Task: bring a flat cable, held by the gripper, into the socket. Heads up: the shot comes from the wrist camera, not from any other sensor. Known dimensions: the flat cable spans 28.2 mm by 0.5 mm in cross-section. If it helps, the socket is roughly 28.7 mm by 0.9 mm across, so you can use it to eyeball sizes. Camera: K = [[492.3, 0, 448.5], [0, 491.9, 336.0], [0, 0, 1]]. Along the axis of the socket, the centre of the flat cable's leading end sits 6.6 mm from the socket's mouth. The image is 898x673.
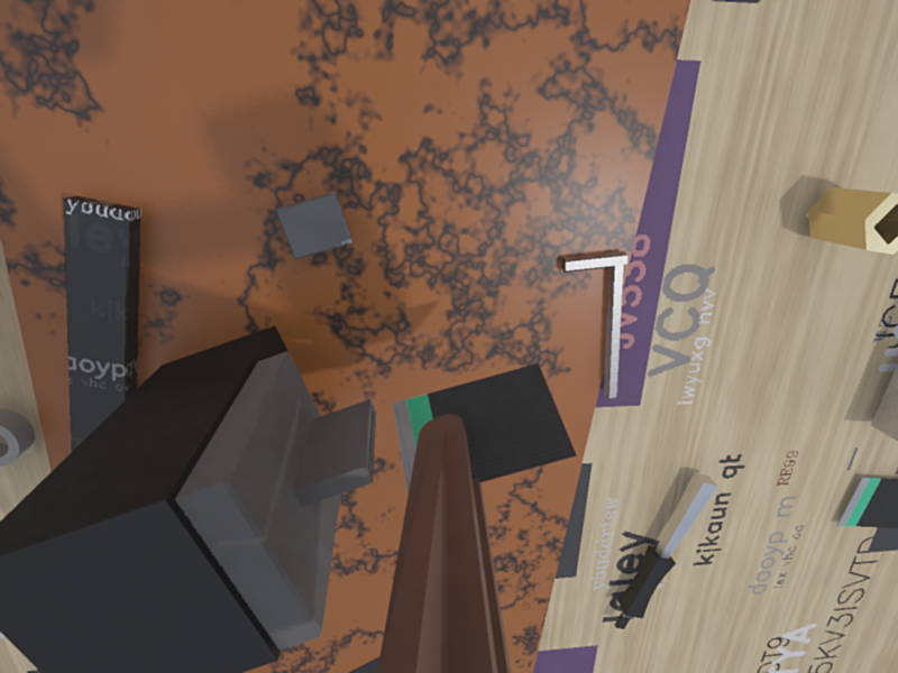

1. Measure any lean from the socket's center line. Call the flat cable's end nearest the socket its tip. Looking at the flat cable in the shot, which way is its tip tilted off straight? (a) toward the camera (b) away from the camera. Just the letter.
a
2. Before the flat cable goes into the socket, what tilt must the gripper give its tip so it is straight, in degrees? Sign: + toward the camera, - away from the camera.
-2.1°
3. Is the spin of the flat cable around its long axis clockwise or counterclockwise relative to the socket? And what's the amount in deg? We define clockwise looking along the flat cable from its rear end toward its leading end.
30.2 deg counterclockwise
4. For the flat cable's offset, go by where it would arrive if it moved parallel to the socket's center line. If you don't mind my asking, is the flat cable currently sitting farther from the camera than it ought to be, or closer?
closer
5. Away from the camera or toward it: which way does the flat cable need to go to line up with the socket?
away
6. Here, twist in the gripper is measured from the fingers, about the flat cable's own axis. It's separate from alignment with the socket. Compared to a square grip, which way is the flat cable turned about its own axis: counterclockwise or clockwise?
counterclockwise
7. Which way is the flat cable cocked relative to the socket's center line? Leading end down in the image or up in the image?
up
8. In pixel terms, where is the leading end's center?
(400, 449)
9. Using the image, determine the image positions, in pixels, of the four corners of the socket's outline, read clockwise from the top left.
(372, 408), (373, 411), (370, 470), (368, 467)
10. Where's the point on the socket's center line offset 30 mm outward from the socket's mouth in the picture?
(478, 399)
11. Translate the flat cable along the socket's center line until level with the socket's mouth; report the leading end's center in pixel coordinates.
(376, 458)
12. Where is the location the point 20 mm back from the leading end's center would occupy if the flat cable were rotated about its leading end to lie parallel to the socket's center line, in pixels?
(473, 424)
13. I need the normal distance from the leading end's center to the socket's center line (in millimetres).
6.2
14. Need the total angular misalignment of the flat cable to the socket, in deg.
4.0
